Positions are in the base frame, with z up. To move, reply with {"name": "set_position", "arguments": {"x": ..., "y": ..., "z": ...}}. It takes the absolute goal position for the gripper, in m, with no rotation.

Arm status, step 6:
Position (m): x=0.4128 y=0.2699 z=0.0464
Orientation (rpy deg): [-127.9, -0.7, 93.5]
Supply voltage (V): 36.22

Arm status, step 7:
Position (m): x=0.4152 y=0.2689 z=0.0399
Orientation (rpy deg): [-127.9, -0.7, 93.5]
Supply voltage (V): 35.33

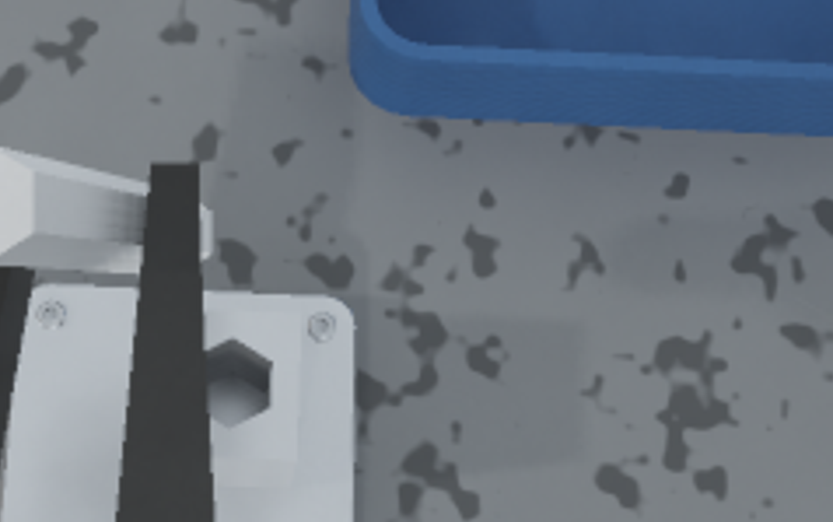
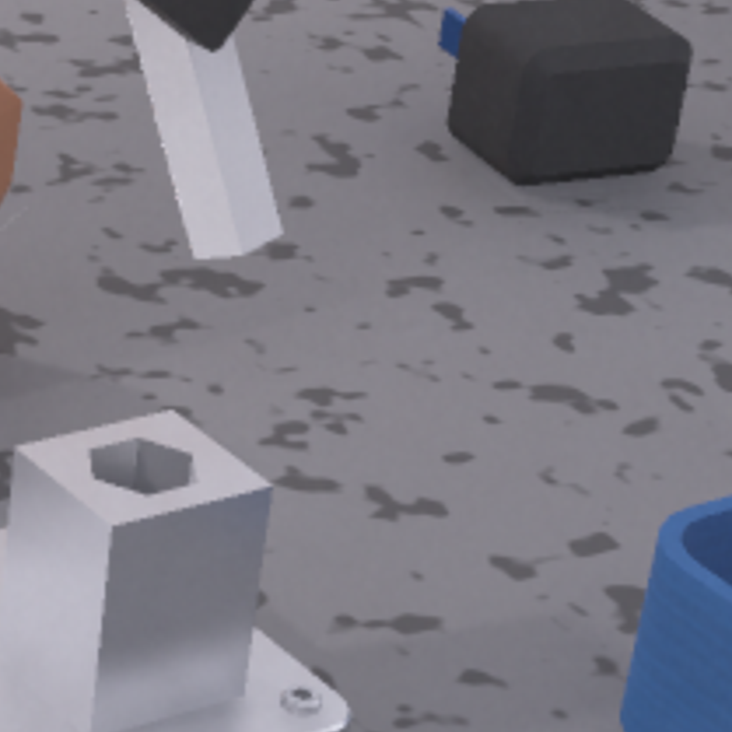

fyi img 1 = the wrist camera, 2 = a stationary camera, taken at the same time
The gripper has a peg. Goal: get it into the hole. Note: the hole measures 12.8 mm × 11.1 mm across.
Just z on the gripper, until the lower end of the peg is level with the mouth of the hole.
{"name": "set_position", "arguments": {"x": 0.4152, "y": 0.2689, "z": 0.0197}}

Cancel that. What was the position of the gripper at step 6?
x=0.4128 y=0.2699 z=0.0464
